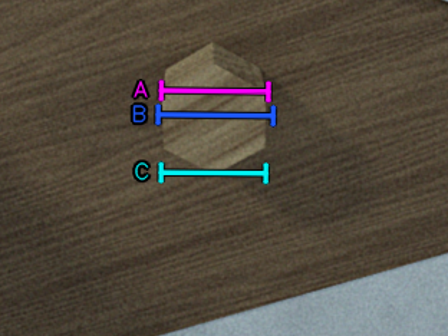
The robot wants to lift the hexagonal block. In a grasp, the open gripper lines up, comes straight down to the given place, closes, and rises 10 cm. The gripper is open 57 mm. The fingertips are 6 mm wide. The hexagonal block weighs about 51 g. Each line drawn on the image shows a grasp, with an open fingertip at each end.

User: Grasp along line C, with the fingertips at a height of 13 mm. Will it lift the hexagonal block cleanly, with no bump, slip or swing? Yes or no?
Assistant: No
